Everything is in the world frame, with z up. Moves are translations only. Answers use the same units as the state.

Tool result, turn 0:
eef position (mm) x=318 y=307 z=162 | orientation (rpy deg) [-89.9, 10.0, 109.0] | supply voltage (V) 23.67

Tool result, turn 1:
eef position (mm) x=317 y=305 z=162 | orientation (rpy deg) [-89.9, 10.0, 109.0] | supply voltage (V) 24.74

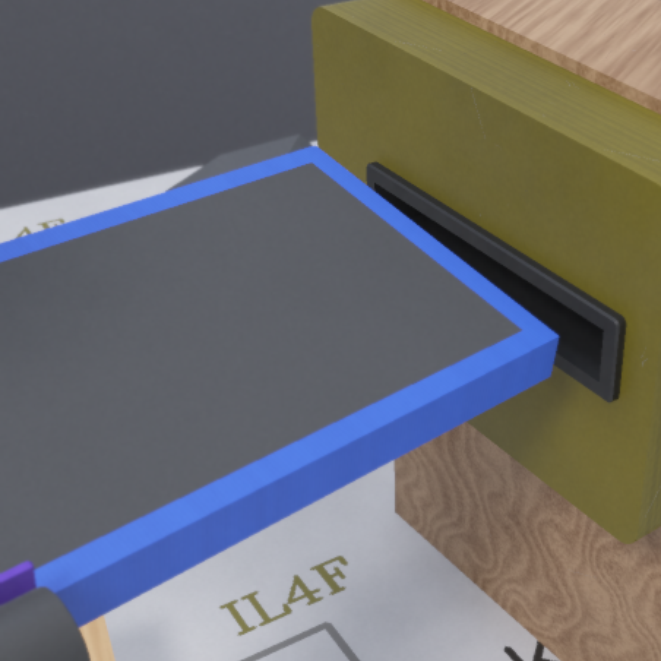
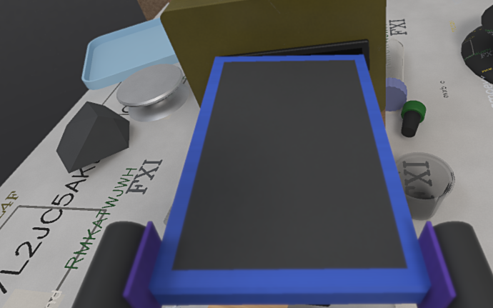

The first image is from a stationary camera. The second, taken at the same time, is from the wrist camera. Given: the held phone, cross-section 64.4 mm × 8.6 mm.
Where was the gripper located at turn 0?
x=318 y=307 z=162

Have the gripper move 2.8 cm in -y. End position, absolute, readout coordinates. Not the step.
x=317 y=277 z=162
